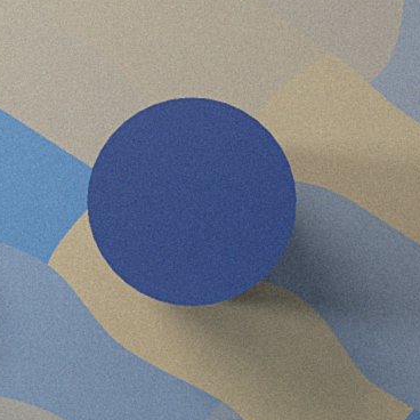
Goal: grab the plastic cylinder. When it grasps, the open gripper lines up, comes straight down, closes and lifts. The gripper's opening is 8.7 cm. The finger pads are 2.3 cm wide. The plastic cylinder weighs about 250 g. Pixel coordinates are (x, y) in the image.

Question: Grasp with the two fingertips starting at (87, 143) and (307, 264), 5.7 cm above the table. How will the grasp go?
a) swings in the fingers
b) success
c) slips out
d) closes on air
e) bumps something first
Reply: b
